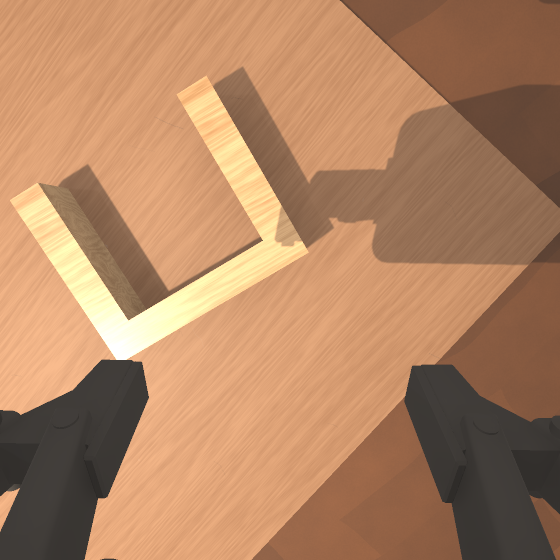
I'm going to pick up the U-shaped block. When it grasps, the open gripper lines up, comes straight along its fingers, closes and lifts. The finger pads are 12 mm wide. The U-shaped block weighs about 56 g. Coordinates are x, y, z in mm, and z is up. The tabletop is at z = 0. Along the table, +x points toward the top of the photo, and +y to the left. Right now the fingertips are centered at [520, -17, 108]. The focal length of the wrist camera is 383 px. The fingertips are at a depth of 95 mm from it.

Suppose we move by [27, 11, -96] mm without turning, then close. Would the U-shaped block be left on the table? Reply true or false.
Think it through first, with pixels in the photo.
Open fingertips: [189, 248] and [322, 250]
Their height above the table: 12 mm
Way in: clear.
The fingers overlap it by 16 mm from their tips.
Width at the pads: 47 mm
Once gripped, the pads press on it about 20° from head-on.
Weight: about 56 g
Center of mass: [180, 245]
The pads can hold that.
Answer: false
